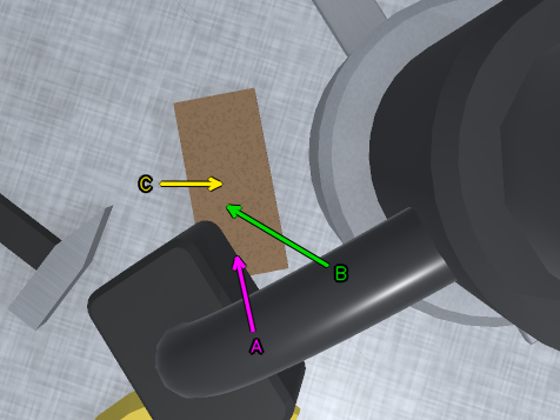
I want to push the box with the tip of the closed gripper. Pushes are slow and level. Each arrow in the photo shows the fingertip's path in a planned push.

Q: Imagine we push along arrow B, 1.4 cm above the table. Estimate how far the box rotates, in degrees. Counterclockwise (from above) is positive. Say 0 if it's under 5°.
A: -29
